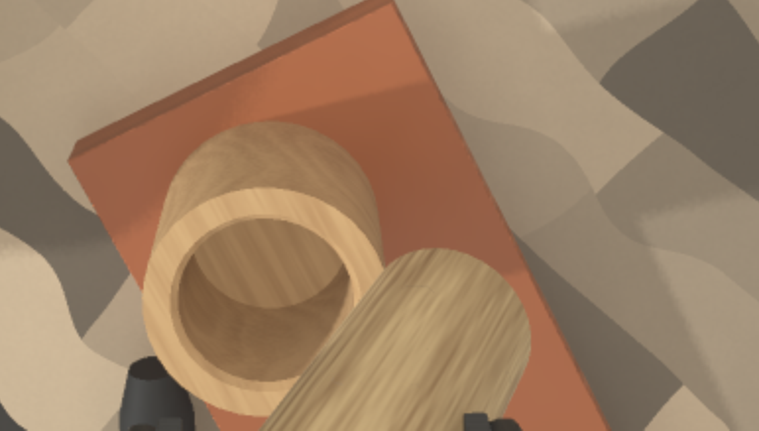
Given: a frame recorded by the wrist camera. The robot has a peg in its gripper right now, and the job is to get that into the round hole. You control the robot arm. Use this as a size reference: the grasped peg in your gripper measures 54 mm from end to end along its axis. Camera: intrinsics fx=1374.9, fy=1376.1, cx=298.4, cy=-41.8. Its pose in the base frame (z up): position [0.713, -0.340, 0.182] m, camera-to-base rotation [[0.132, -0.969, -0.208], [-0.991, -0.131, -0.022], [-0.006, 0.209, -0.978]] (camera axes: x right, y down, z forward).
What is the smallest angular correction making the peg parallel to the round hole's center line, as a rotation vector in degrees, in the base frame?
[21, 4, 0]
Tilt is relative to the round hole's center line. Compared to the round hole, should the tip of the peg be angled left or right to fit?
Left.
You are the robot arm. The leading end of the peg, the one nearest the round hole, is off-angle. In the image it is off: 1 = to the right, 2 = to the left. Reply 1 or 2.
1
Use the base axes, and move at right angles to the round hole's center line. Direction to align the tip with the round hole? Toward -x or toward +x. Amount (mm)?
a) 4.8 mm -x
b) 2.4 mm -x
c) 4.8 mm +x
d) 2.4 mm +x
b
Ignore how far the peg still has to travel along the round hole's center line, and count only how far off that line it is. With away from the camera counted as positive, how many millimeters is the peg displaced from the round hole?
2.0 mm
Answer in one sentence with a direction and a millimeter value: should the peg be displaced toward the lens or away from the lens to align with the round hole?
It should be displaced 2.0 mm toward the lens.
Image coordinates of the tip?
(447, 328)
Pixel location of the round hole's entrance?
(265, 304)
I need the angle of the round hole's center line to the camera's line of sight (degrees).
26
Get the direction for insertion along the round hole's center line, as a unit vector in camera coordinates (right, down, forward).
[0.01, -0.21, 0.98]
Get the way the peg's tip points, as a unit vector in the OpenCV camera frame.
[0.38, -0.21, 0.90]
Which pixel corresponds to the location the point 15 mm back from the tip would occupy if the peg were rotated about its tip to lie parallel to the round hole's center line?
(461, 396)
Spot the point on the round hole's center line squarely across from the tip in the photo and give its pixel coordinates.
(264, 324)
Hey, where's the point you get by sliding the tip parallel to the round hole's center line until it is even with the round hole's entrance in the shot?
(443, 308)
